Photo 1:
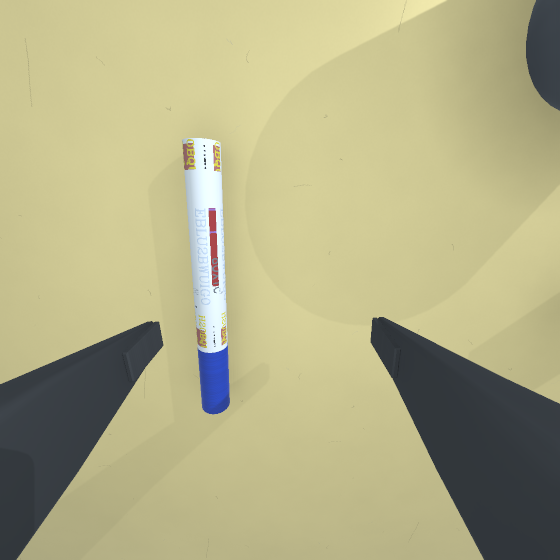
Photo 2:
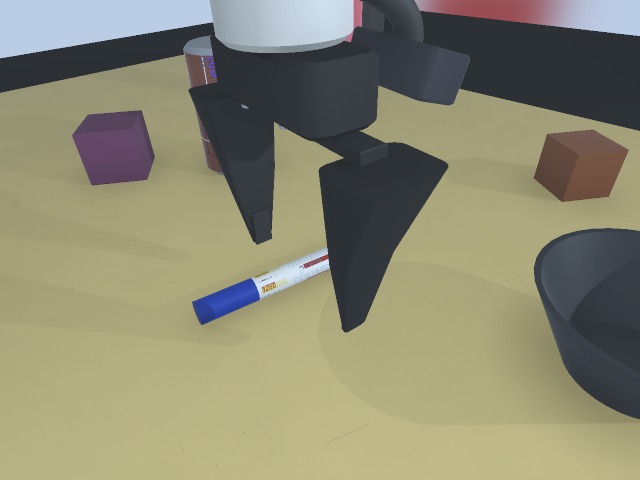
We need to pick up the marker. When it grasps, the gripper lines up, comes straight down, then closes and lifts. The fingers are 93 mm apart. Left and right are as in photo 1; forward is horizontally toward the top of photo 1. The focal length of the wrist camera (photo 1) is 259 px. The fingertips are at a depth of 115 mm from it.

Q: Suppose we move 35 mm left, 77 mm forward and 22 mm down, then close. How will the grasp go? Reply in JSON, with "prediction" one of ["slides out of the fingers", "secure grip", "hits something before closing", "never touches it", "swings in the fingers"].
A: {"prediction": "secure grip"}

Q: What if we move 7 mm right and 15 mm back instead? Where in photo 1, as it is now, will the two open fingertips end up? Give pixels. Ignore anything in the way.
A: (182, 362) and (383, 359)
